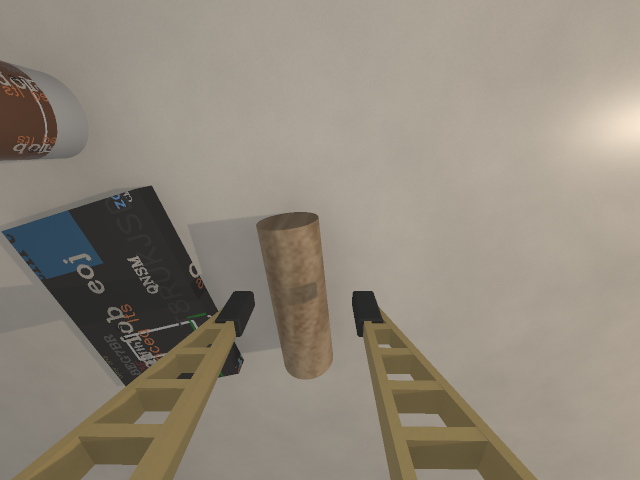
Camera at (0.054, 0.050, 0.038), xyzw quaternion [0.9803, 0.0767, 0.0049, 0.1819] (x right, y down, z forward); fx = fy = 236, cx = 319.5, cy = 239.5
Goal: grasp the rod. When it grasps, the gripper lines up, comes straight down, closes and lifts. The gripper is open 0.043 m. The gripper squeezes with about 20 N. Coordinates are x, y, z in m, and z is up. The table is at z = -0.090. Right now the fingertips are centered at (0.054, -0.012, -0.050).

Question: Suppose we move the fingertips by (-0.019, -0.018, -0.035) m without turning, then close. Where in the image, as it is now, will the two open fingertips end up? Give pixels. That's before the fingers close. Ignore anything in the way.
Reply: (238, 284) and (309, 284)

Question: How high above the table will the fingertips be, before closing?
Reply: 0.005 m

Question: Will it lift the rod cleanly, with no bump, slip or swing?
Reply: No.
